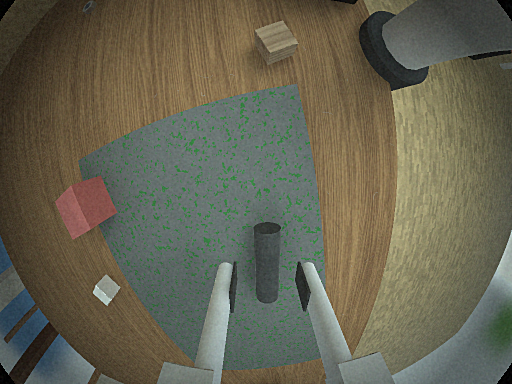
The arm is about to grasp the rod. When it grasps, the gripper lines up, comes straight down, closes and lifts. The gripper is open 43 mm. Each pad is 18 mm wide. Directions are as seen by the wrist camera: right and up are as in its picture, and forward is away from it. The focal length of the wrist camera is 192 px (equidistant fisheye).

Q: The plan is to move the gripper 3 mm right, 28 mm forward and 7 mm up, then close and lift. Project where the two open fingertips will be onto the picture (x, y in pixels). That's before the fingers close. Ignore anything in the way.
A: [243, 250] and [293, 250]

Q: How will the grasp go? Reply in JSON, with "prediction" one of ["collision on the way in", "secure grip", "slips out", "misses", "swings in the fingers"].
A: {"prediction": "misses"}
